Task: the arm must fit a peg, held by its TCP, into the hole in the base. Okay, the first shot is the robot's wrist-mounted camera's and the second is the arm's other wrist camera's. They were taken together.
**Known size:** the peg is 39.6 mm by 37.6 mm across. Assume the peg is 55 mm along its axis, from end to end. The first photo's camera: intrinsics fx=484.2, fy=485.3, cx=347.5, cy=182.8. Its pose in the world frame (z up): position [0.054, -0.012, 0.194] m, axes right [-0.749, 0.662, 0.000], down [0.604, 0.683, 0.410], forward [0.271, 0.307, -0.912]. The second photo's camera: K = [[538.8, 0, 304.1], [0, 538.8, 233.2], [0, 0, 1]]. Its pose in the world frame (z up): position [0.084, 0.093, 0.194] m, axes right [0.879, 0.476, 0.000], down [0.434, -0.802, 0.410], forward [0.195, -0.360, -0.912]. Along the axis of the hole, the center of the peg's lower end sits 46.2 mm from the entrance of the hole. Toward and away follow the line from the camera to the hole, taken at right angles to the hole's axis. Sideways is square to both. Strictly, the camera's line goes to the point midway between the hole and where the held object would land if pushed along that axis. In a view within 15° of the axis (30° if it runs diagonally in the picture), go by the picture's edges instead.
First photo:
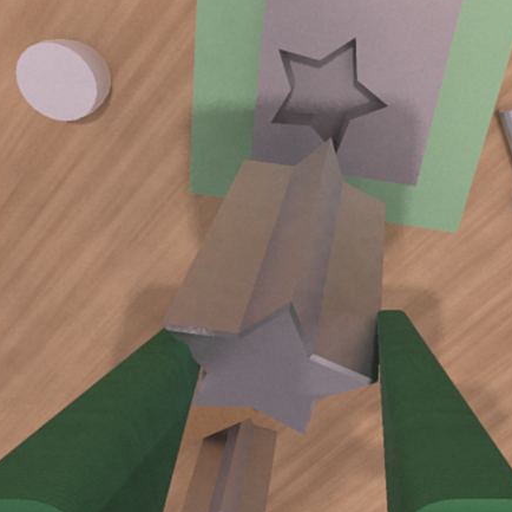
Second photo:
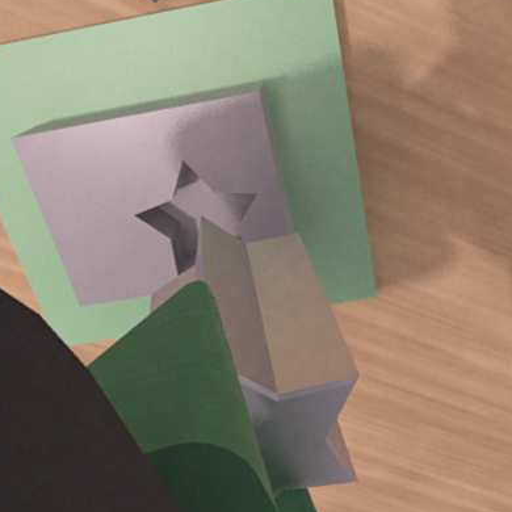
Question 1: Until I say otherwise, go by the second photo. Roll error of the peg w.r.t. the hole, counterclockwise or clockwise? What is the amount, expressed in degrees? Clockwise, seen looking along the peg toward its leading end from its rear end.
9.7° counterclockwise

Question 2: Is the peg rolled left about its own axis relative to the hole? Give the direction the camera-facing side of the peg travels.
Yes

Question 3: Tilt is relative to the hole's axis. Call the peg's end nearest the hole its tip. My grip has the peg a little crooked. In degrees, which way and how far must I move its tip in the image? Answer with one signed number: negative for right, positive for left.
-10.8°

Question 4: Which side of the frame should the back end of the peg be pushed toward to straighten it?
Left

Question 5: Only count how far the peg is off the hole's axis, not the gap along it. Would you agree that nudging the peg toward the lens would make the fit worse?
Yes

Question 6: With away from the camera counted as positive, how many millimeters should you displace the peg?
9.3 mm
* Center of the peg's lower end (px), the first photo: (310, 198)
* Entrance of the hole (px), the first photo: (325, 95)
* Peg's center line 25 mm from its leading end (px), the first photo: (294, 261)
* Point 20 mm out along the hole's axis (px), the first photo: (323, 111)
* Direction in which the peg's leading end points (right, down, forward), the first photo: [0.09, -0.56, 0.82]
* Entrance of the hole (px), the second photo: (200, 223)
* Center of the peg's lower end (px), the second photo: (235, 281)
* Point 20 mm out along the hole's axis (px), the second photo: (189, 249)
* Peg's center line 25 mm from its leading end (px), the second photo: (244, 340)
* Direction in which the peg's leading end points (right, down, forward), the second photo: [-0.19, -0.42, 0.89]
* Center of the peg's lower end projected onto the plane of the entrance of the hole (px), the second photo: (251, 213)
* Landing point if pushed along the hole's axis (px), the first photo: (319, 142)

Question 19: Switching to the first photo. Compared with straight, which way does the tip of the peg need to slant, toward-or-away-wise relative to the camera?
Away from the camera

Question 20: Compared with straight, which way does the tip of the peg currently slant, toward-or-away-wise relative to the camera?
Toward the camera

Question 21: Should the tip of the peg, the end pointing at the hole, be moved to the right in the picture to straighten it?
No
